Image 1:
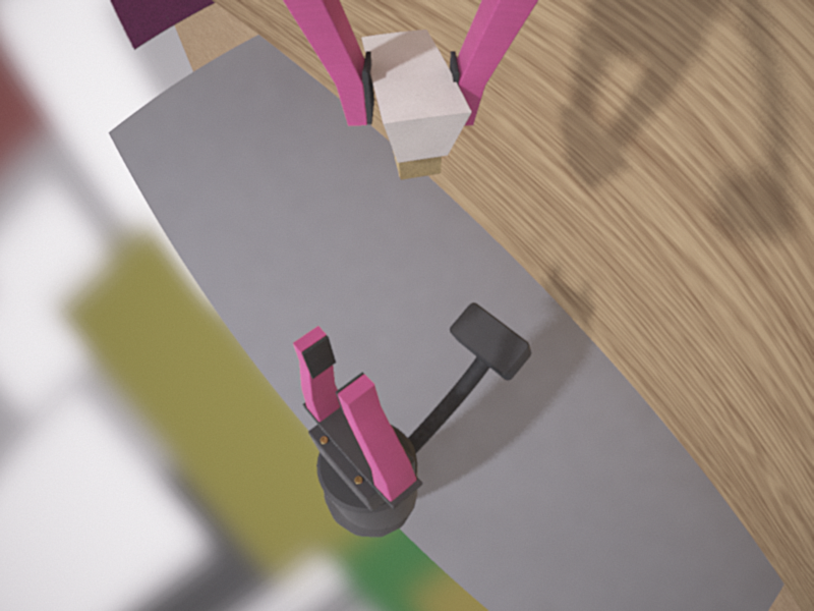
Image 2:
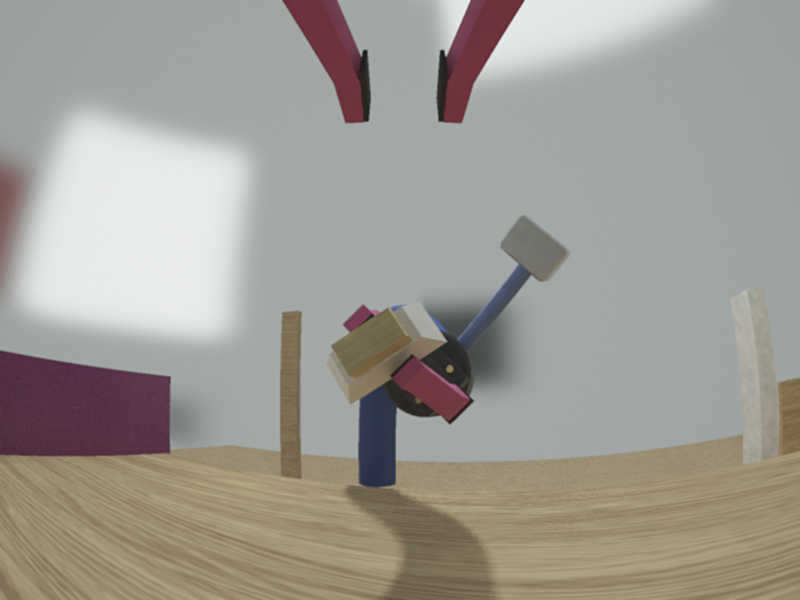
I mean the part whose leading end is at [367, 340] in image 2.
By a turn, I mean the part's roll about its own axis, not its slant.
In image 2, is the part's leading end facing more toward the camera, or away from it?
Toward

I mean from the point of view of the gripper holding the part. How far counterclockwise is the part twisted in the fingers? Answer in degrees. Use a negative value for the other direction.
11
